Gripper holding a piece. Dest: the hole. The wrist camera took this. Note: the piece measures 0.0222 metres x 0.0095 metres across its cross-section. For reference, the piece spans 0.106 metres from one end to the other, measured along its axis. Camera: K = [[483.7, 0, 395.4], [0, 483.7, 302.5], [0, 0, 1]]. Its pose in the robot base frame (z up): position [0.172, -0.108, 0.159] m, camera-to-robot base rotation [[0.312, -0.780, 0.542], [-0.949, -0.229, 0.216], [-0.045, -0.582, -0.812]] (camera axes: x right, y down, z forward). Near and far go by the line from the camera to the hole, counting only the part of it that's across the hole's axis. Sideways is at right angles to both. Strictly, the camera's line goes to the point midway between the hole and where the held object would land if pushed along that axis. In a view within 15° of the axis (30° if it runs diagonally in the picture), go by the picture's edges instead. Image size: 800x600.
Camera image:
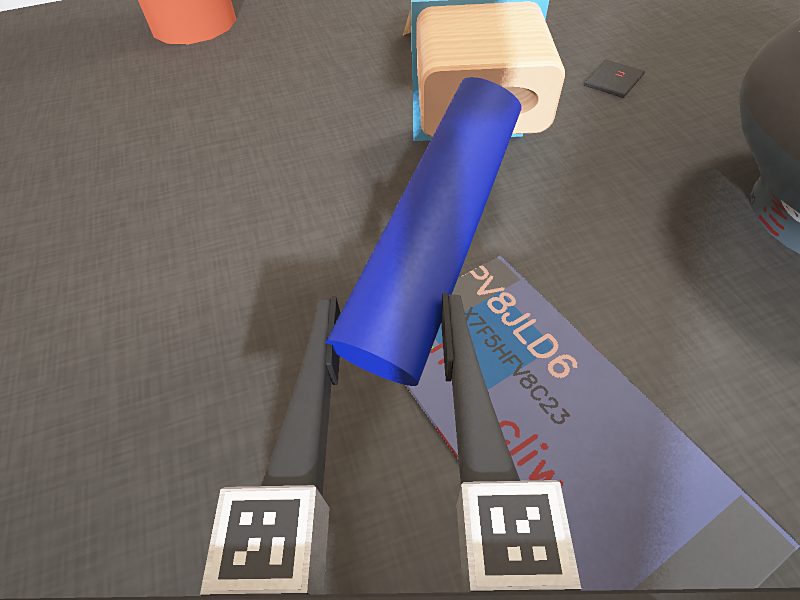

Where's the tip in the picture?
[491, 96]

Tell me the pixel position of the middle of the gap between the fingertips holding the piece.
[390, 306]

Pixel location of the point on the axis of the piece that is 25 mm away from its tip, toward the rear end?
[471, 140]

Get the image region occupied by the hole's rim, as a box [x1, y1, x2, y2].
[472, 86, 538, 116]

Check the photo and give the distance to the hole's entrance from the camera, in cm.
20.6 cm

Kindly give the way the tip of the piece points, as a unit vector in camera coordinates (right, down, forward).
[0.35, -0.77, 0.53]

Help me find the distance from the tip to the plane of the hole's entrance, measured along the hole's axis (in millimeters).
21

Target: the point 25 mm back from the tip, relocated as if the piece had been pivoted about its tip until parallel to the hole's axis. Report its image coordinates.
[501, 142]

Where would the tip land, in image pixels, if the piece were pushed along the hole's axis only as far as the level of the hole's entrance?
[484, 63]

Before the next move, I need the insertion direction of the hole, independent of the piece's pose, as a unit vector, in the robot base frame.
[0.95, 0.32, 0.00]

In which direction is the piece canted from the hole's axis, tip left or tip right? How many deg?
20 degrees right

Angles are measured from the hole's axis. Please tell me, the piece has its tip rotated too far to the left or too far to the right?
Too far to the right.

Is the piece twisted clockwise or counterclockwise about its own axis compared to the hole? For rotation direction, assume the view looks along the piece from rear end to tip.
Clockwise

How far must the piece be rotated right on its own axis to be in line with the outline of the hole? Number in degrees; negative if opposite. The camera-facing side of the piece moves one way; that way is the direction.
-18

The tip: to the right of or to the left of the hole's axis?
Left

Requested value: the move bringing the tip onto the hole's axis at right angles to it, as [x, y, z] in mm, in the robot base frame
[3.1, -9.3, -15.7]

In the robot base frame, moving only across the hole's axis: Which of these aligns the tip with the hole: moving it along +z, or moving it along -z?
-z

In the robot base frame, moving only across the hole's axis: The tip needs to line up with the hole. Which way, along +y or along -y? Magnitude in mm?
9 mm -y

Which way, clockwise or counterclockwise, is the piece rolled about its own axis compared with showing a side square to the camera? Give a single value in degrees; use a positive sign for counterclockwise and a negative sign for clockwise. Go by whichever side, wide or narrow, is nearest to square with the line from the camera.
-2

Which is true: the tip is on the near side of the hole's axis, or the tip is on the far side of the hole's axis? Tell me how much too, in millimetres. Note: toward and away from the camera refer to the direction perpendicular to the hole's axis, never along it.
18 mm to the near side

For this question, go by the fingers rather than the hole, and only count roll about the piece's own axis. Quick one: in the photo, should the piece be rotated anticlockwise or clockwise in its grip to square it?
It should be rotated anticlockwise in its grip.

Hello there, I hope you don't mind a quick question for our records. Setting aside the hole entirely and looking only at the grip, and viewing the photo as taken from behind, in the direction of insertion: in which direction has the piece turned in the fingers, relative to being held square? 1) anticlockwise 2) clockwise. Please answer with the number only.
2

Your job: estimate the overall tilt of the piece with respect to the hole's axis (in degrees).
21
